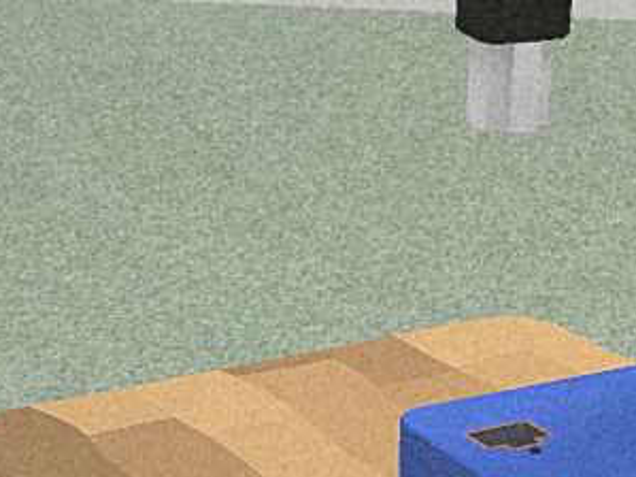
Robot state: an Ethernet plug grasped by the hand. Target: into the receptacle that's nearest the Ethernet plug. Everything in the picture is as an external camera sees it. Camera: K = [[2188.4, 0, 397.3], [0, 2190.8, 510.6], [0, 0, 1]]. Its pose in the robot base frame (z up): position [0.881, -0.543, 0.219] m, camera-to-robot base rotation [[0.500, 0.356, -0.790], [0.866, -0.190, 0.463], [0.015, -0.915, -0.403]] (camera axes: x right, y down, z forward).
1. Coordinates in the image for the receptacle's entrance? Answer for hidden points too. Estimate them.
(507, 434)
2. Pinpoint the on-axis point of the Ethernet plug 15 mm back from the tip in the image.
(512, 33)
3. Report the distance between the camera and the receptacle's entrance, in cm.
37.9 cm
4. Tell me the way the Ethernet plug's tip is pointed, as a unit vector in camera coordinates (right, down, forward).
[-0.03, 0.90, 0.44]
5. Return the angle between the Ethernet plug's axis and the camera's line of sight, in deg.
74.2°
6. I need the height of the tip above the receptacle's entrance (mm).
53 mm
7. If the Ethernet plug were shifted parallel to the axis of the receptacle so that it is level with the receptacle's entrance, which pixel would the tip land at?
(496, 427)
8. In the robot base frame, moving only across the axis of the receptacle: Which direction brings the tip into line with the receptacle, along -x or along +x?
+x
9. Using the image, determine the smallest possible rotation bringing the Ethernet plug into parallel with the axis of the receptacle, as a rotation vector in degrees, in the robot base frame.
[0, -3, 0]
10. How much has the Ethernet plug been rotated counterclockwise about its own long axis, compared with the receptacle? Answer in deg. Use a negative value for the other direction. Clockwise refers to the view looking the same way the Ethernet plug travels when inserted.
-4.4
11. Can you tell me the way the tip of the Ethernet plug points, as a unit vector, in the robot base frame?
[-0.04, 0.00, -1.00]
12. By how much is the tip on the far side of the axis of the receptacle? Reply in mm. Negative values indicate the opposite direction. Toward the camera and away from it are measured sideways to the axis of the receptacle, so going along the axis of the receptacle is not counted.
3
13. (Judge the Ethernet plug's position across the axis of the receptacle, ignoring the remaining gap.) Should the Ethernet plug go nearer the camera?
Yes
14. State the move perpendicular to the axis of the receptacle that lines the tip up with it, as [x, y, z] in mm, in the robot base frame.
[3.8, -0.1, 0.0]
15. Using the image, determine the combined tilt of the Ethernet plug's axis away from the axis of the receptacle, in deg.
2.5°
